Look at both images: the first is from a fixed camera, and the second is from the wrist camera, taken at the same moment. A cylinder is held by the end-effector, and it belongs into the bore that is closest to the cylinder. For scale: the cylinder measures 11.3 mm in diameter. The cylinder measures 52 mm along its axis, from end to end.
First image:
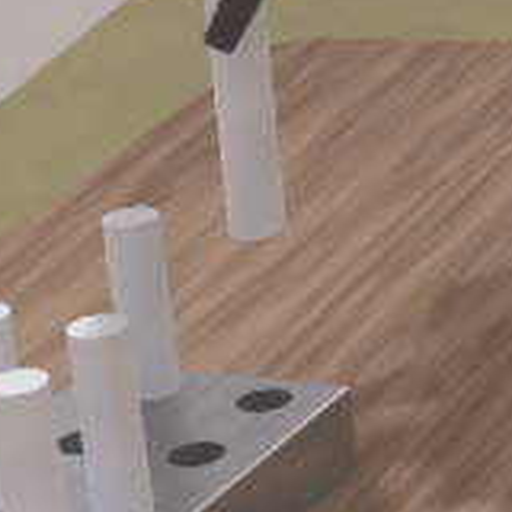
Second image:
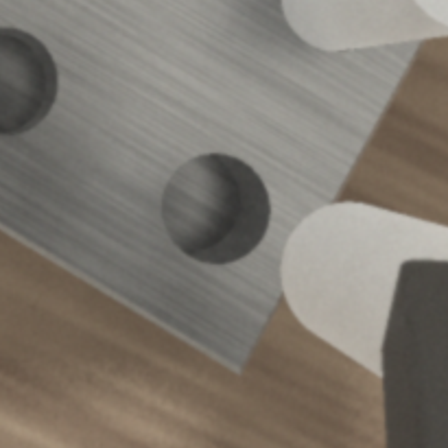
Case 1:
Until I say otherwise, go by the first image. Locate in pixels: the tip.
[257, 229]
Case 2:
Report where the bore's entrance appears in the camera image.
[264, 400]
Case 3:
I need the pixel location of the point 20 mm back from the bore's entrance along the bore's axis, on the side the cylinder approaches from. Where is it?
[253, 309]
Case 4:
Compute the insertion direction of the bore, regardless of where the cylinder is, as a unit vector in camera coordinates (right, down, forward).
[0.06, 0.95, 0.30]
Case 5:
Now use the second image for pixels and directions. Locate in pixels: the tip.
[351, 273]
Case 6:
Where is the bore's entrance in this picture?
[216, 208]
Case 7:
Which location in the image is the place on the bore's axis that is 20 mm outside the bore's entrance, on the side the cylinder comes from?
[261, 223]
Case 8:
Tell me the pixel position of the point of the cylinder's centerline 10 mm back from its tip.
[389, 291]
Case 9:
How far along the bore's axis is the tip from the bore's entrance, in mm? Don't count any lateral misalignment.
36 mm
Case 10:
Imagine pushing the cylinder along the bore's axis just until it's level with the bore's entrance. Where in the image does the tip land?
[249, 235]
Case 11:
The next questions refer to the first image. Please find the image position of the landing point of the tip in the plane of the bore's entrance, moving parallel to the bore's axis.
[277, 392]
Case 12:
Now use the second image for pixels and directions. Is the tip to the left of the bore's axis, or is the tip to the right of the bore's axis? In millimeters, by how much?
right, 3 mm
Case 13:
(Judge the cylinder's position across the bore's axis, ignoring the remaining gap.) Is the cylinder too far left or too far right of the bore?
right
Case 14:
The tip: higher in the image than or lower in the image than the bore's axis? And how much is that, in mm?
lower, 3 mm
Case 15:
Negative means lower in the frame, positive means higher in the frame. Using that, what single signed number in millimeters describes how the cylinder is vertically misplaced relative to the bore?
-3 mm
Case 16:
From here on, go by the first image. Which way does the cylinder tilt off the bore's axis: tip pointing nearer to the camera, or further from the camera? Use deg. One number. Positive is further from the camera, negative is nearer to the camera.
1.0
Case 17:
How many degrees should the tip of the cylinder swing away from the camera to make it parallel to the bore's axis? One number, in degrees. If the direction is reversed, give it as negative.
-1.0
